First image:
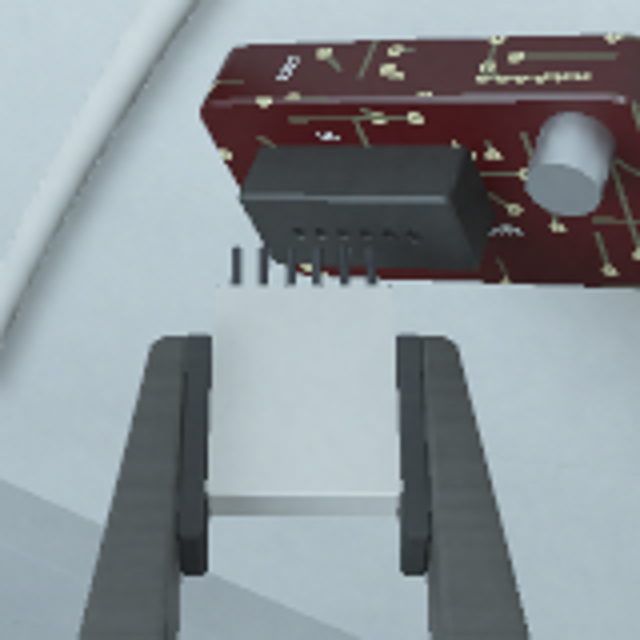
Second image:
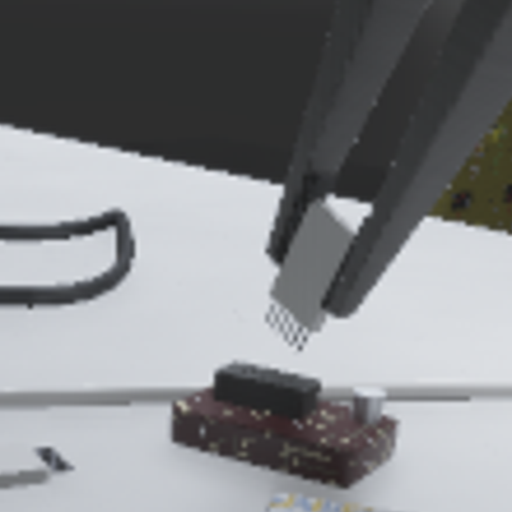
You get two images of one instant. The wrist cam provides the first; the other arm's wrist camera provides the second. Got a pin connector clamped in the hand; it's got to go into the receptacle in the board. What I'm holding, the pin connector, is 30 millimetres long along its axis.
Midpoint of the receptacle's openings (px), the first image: [355, 234]
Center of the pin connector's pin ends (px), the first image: [303, 249]
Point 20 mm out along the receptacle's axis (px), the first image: [290, 396]
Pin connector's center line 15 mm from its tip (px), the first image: [303, 370]
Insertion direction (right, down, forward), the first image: [0.32, -0.78, 0.53]
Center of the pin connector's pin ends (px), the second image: [282, 336]
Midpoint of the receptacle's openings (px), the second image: [267, 374]
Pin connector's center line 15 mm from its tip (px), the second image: [310, 279]
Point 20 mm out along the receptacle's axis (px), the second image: [277, 288]
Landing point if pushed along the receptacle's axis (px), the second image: [278, 367]
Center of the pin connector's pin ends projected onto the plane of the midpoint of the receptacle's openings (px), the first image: [328, 191]
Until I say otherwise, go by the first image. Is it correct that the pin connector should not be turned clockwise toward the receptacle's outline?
Yes
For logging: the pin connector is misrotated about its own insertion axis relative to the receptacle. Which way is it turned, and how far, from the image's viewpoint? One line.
clockwise 20 degrees
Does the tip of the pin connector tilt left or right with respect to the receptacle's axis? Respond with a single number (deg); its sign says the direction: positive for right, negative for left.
-17
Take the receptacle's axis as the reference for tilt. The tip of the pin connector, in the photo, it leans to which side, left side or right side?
left
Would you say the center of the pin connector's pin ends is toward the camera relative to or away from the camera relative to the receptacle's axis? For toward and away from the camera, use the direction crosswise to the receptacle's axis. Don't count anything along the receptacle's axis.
Toward
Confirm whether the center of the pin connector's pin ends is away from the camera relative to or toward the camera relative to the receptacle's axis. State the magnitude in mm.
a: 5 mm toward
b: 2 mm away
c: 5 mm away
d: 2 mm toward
a
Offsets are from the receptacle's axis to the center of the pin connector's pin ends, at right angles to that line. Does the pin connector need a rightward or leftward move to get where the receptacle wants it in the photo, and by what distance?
Rightward, 4 mm
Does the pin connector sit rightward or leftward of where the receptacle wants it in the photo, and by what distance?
Leftward, 4 mm
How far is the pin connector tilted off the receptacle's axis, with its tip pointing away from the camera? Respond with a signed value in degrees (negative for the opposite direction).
+12
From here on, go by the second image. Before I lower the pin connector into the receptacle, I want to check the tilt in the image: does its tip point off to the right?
No
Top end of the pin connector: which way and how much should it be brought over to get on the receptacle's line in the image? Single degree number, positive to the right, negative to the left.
-19°
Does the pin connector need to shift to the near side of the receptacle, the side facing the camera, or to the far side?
near
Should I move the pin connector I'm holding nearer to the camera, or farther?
I should move it nearer.
